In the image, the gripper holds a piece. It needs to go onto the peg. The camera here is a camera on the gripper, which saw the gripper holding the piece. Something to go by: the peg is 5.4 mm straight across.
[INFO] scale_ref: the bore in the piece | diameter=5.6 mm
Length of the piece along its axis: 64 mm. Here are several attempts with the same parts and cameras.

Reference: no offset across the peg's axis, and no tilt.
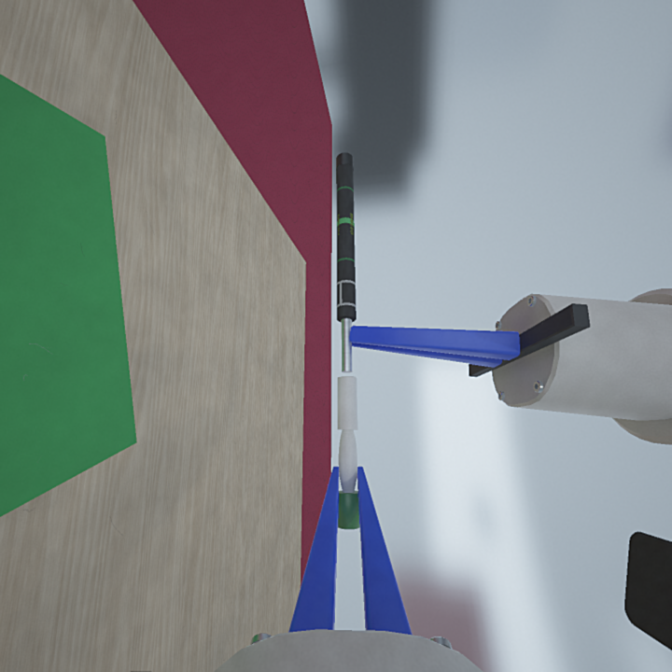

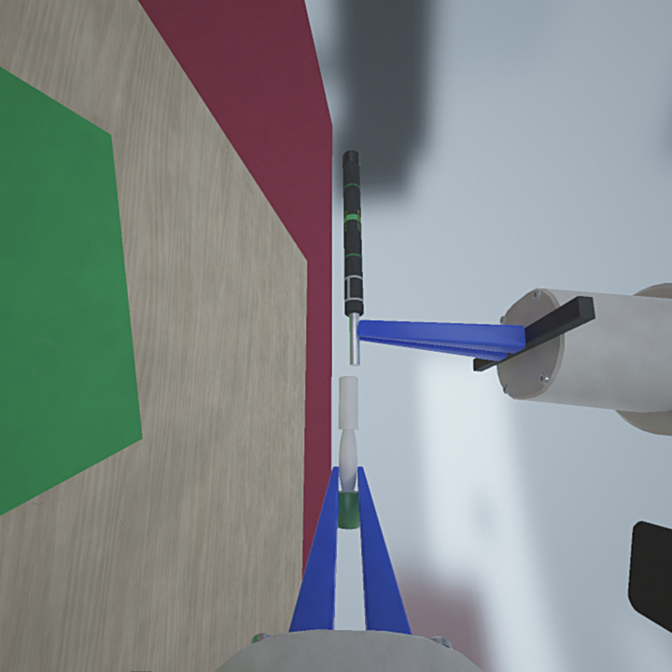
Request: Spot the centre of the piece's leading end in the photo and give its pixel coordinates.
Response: [348, 377]
